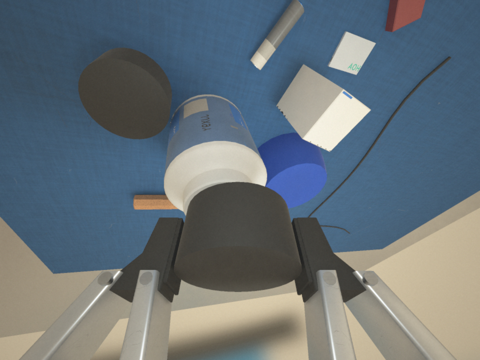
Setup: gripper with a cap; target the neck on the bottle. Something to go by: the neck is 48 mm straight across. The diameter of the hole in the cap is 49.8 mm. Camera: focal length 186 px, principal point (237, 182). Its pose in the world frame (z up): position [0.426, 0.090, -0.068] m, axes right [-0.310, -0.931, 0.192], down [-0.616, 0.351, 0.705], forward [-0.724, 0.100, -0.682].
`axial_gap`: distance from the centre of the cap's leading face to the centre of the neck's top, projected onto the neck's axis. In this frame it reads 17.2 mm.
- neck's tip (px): (221, 207)
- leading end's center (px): (237, 216)
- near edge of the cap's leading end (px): (233, 181)
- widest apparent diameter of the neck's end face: 72 px
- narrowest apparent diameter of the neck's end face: 43 px
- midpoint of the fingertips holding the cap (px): (237, 227)
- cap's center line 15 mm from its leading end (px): (237, 242)
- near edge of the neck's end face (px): (215, 183)
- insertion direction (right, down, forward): [-0.19, -0.71, 0.68]
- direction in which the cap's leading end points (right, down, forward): [0.00, -0.71, 0.70]
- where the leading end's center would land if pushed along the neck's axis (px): (232, 192)
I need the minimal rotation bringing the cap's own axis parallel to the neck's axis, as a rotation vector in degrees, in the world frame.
[10, -4, 0]
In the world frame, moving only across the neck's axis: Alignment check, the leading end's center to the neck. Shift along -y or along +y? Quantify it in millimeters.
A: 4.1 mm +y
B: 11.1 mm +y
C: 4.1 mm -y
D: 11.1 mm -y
B
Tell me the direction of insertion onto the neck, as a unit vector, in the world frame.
[0.00, 0.00, -1.00]
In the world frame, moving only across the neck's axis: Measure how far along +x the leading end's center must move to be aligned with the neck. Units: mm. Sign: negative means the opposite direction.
-9.9
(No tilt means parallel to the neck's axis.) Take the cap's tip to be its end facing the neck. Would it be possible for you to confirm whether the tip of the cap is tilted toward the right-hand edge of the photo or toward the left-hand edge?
It is tilted toward the right-hand edge.
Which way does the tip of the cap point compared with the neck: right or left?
Right
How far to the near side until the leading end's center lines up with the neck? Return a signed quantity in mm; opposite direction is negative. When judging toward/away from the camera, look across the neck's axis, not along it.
-12.2
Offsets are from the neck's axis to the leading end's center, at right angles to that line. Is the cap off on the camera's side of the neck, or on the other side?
the camera's side
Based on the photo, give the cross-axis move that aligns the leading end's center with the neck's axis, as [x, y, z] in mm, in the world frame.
[-9.9, 11.1, 0.0]
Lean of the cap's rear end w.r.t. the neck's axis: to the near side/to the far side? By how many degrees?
1° to the near side
